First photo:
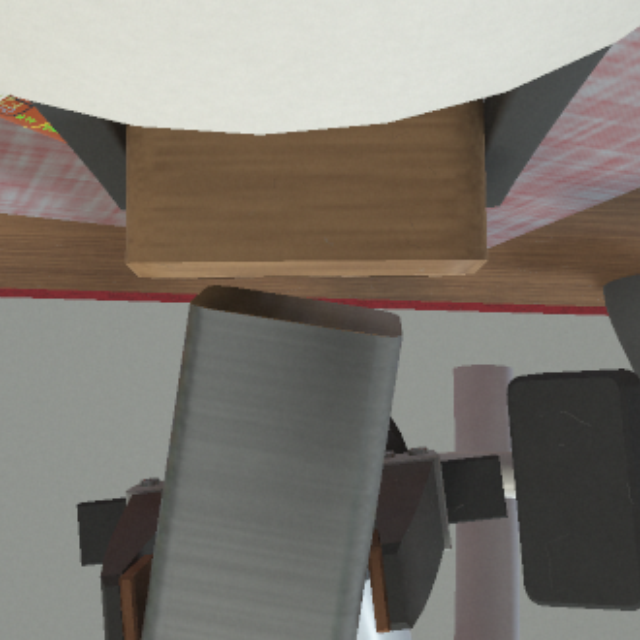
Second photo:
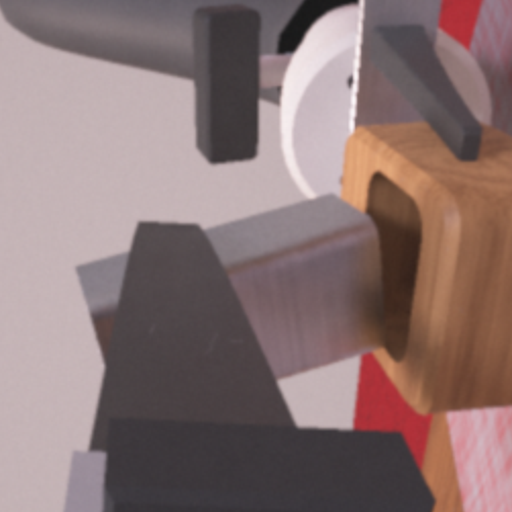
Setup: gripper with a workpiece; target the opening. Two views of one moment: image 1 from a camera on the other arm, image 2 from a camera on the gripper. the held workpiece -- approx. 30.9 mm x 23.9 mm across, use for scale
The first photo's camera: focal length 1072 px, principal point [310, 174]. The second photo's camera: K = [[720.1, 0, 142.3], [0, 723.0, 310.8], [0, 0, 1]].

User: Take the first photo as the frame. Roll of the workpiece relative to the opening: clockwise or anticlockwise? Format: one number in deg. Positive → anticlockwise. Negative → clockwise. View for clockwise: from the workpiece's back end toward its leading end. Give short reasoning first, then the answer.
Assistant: Across its leading end, its midline runs from [198, 293] to [401, 325]
Matched to the opening, that would run from [198, 293] to [401, 324]
So it's rolled about 2° anticlockwise
Answer: 2
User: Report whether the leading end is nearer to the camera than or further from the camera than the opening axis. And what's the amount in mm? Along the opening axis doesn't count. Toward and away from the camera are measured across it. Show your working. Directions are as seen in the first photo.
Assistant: The first photo: leading end at [299, 309], opening at [315, 276]
The second photo: leading end at [356, 269], opening at [386, 266]
Let g be the gap along the axis, d the offset away from the first photo's camera, and s the offset to the right in the first photo
s ≈ -2.5 mm
In the first photo it looks 4.8 mm out along the axis: 1.0 g = 4.8
In the second photo it looks 0.3 mm across the axis (down is positive): 0.46 d - 0.89 s = 0.3
Solving: g = 4.8 mm, d = -4.2 mm
Answer: 4.2 mm nearer
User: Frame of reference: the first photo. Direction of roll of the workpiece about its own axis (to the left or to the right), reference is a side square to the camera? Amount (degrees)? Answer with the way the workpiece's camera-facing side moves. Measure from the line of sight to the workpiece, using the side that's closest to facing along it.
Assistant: 3° left
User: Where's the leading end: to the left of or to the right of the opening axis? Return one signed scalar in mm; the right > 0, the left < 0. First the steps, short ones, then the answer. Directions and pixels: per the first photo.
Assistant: Leading end at [299, 309], opening at [315, 276]
Gap along the axis ≈ 4.8 mm
Pushed straight in, it lands at [299, 276]
Its miss has a component of 16.2 px to the left
Scale that way ≈ 6.55 px/mm
Offset = 16.2 / 6.55 = 2.5 mm
Answer: -2.5
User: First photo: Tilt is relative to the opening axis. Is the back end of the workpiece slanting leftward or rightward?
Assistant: It slants leftward.
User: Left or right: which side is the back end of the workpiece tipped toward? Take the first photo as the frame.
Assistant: Left
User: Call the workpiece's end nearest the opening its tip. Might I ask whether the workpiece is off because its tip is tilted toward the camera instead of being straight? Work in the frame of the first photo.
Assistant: Yes
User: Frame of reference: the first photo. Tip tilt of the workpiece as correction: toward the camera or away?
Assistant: As correction, the tip should be tilted 8° away from the camera.
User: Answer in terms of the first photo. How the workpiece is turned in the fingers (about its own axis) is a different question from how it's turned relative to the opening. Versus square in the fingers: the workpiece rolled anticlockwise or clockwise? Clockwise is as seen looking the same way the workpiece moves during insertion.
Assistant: Anticlockwise
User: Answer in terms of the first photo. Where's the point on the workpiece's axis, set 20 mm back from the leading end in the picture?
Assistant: [280, 439]
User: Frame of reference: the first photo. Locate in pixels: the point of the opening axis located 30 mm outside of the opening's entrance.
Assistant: [317, 475]
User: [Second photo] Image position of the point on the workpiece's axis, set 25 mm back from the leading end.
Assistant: [248, 301]
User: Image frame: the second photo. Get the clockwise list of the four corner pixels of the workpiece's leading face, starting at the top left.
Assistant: [326, 188], [378, 221], [387, 354], [338, 307]
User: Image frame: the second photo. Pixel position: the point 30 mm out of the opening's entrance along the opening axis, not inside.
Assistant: [246, 277]
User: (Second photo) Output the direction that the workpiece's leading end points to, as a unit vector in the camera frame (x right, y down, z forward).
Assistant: [0.96, -0.28, 0.08]
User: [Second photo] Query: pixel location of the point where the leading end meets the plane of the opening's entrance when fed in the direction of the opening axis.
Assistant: [377, 267]
